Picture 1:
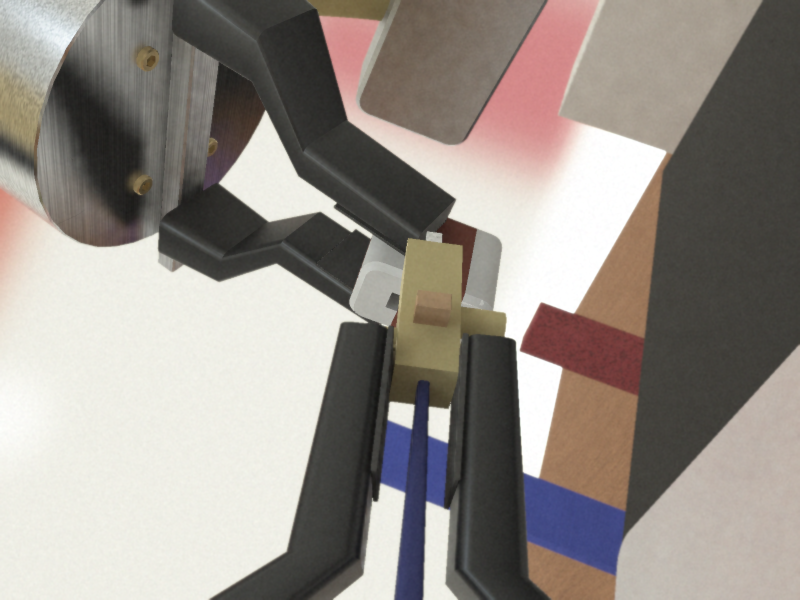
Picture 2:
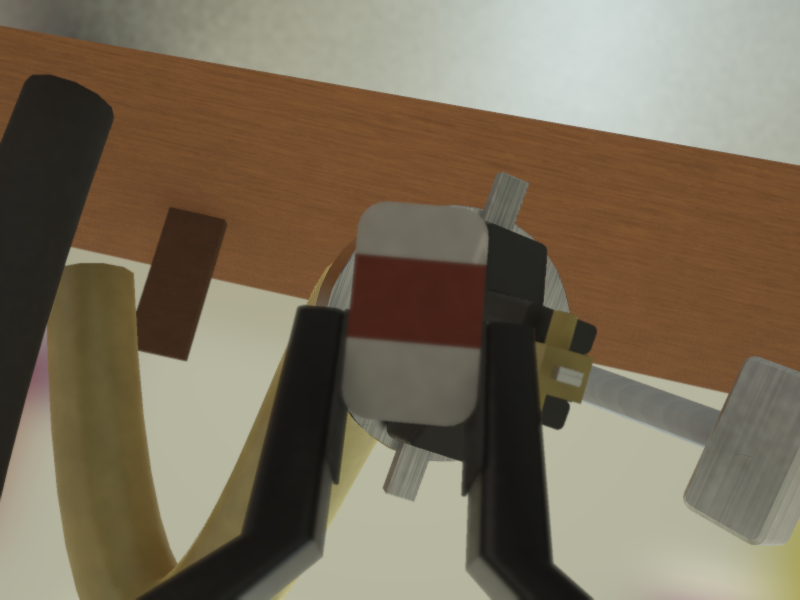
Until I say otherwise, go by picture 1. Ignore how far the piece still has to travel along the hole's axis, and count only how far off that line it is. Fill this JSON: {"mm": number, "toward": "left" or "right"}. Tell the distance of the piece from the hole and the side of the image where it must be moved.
{"mm": 3.7, "toward": "left"}

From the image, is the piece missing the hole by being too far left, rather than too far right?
No

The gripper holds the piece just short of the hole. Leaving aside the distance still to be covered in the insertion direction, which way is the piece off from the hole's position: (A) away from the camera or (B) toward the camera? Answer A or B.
B

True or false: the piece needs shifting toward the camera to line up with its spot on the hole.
False

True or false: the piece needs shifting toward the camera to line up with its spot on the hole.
False

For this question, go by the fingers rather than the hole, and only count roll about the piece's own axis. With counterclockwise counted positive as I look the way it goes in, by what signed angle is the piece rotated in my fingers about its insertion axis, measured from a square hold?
-4°

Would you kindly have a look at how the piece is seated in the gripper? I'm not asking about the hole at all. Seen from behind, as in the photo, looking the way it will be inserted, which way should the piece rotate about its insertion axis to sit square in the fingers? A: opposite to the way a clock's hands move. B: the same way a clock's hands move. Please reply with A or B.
A

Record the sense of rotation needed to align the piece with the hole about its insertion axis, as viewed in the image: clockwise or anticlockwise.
clockwise

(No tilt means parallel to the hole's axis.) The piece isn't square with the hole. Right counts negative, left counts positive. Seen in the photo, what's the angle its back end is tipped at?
-7°

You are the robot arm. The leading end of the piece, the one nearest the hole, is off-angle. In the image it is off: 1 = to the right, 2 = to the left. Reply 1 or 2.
2
